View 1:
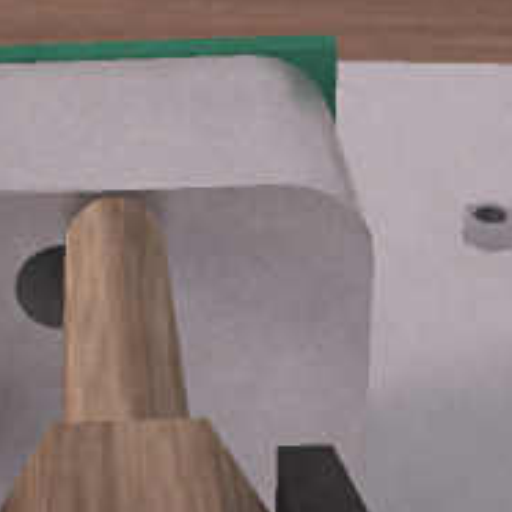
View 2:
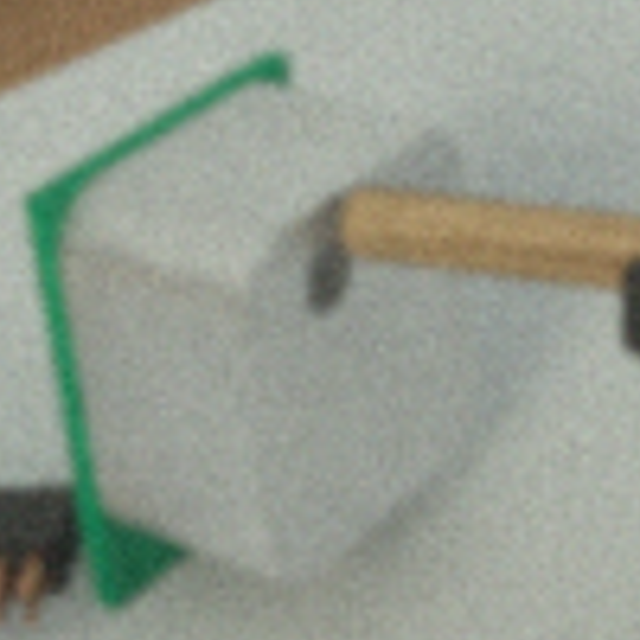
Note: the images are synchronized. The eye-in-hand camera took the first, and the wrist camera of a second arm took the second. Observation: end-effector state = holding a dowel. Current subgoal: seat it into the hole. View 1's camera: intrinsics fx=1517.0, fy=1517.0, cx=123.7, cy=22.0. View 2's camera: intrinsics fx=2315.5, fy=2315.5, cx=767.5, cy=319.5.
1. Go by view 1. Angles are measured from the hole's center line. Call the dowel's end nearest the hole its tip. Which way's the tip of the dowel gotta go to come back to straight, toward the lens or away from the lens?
Toward
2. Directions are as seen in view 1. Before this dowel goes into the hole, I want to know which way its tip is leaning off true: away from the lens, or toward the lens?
Away from the lens
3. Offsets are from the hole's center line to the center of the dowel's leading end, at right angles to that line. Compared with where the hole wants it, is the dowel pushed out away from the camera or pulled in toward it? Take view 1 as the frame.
Pulled in
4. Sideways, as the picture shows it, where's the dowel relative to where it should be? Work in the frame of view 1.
Too far right
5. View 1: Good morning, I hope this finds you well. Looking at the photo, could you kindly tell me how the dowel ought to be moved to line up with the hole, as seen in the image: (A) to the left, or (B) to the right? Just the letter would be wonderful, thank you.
A
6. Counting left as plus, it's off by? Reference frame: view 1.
-5.6 mm
